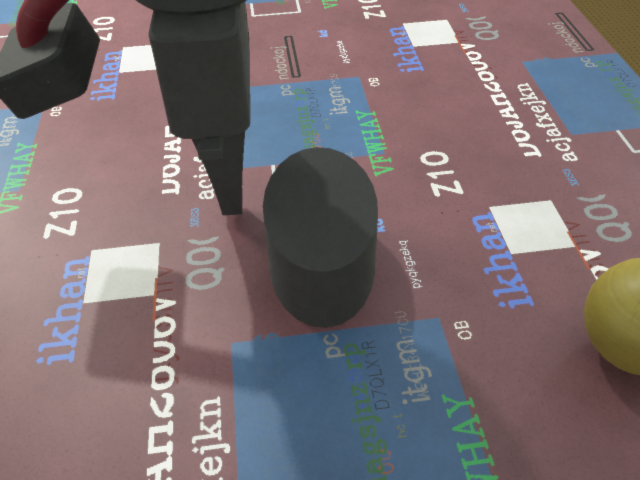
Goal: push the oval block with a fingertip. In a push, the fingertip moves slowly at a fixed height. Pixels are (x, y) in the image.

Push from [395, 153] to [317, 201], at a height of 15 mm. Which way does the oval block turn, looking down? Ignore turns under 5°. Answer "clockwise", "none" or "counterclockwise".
counterclockwise
